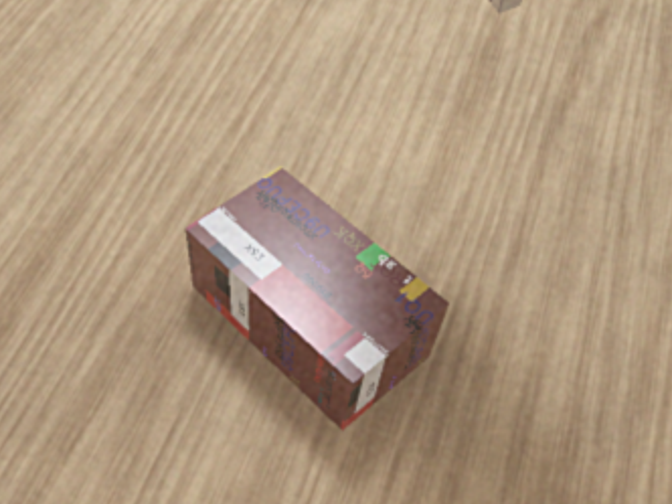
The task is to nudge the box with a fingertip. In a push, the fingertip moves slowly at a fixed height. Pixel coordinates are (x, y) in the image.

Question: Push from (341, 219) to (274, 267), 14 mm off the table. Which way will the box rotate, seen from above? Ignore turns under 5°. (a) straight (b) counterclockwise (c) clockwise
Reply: b
